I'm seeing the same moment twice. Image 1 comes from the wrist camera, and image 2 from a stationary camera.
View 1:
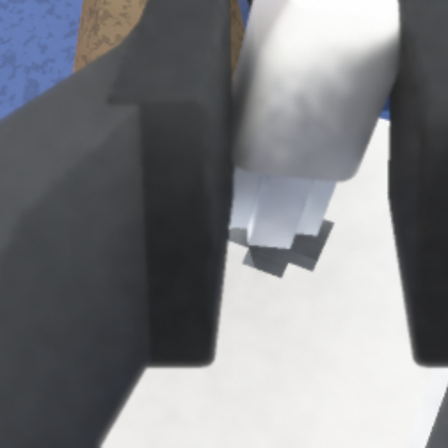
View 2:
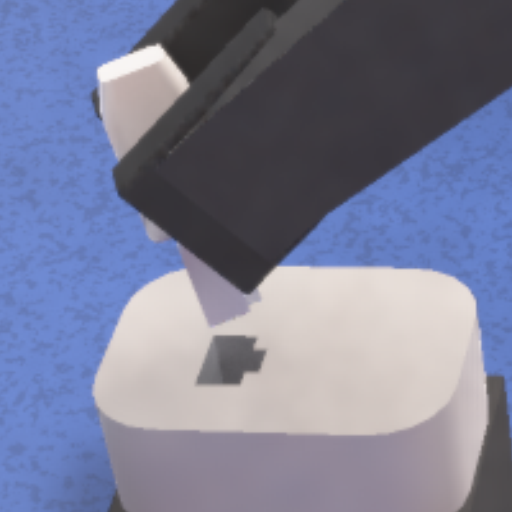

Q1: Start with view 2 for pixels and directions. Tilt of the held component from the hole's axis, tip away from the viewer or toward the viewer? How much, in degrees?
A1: Toward, 16.8°
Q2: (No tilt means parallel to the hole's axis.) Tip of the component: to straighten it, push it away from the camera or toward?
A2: Away
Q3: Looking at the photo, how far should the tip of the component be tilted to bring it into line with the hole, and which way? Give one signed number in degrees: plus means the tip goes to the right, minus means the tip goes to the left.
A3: -9.6°
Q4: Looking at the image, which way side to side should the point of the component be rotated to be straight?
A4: Left
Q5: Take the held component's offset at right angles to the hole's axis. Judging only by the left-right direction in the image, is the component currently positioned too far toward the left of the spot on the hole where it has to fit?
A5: No
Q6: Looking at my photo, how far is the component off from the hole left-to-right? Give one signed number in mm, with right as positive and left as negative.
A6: +1.5 mm
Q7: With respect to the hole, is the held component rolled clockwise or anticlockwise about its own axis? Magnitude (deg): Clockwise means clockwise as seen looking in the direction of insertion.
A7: Anticlockwise, 24.1°
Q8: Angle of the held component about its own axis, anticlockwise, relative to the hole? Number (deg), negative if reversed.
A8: +24.1
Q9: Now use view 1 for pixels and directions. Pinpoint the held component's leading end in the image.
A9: (268, 208)
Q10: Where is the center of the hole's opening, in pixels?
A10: (280, 231)
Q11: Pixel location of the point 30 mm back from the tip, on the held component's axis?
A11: (321, 40)
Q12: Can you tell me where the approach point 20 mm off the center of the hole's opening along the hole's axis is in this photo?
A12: (260, 155)
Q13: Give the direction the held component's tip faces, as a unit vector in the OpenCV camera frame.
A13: [-0.20, 0.67, 0.71]
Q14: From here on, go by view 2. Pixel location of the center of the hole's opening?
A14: (226, 360)
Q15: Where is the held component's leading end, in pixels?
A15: (226, 308)
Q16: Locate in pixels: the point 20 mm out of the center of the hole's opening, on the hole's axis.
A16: (204, 252)
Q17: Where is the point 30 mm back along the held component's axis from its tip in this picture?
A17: (153, 122)
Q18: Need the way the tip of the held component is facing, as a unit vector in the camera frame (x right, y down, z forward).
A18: [0.32, 0.82, 0.47]
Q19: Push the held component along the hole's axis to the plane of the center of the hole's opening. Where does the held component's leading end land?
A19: (236, 359)
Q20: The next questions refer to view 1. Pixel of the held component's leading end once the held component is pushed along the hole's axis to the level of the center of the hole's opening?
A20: (277, 242)
